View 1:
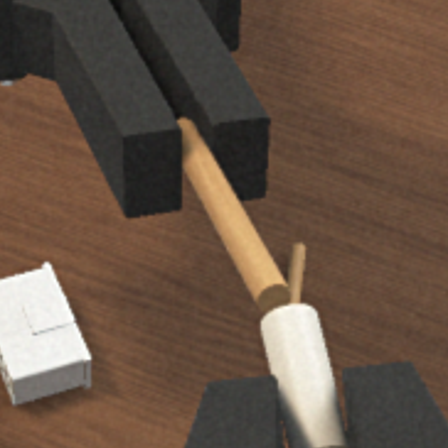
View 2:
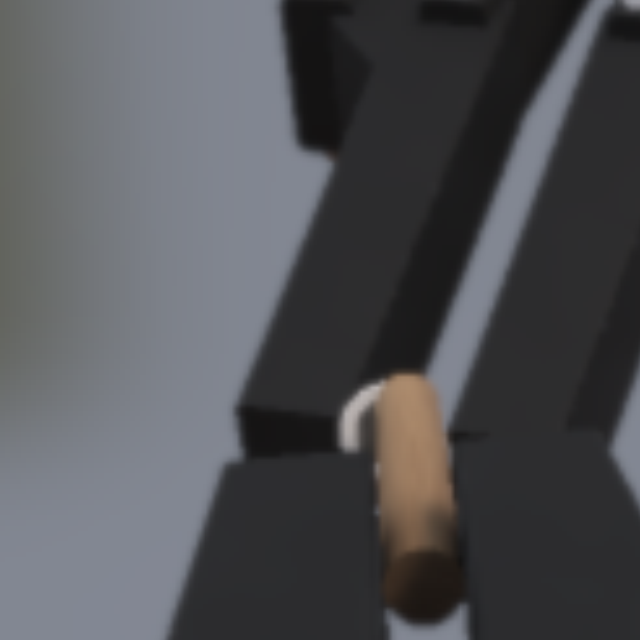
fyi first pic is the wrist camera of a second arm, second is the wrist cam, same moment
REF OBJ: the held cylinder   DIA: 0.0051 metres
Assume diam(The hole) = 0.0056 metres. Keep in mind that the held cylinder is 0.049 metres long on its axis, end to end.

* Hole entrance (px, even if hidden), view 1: [288, 316]
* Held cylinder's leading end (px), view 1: [274, 298]
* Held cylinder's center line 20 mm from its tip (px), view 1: [231, 221]
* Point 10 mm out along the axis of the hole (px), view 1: [273, 255]
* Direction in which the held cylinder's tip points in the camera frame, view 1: [0.34, 0.65, -0.68]
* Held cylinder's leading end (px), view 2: [407, 405]
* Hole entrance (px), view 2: [389, 431]
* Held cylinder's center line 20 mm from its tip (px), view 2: [413, 469]
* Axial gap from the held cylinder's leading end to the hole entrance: 2 mm
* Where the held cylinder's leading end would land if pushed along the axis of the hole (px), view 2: [410, 410]
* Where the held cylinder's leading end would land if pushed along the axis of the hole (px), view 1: [277, 313]
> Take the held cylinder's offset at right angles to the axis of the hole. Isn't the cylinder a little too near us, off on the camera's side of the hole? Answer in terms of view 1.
Yes
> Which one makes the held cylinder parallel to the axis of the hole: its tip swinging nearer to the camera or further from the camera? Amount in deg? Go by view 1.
23 degrees further
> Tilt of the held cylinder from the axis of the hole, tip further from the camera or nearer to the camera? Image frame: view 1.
Nearer
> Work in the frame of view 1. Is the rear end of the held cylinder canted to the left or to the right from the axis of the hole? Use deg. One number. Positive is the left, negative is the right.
11
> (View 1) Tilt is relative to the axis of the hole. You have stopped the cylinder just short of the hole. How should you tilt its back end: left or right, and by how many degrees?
Right, 11°
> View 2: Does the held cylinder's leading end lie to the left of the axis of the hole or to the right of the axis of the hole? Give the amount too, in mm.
2 mm right
